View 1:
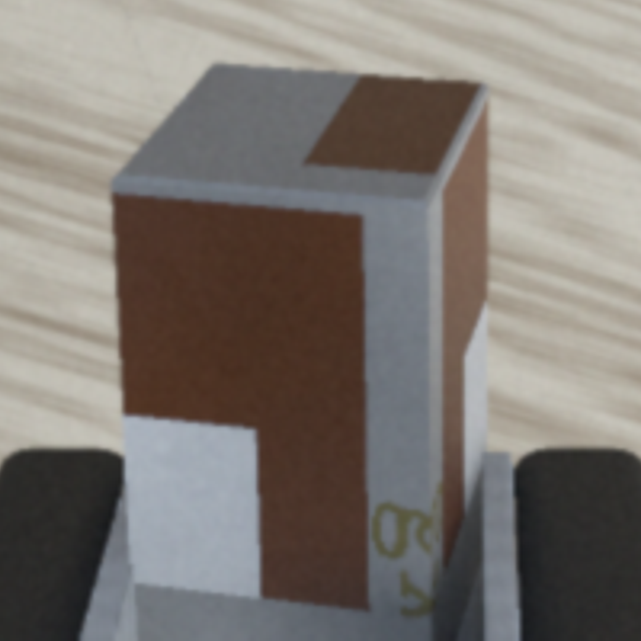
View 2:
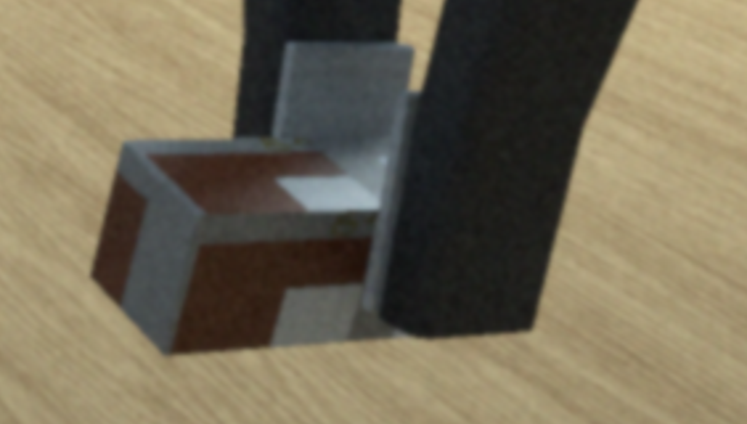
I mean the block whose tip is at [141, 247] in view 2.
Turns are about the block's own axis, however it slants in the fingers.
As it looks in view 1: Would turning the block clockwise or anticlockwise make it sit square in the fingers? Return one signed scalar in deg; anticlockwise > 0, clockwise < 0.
11
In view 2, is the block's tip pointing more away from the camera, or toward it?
toward
